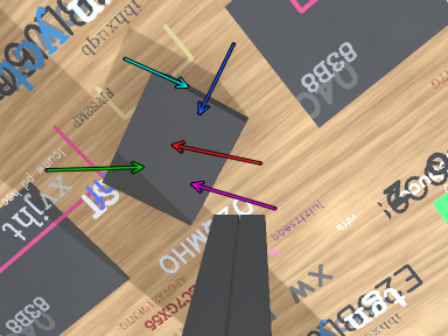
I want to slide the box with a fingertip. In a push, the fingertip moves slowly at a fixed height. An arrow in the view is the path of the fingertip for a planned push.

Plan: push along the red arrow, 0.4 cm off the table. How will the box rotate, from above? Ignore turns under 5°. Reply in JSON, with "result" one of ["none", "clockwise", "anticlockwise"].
{"result": "none"}
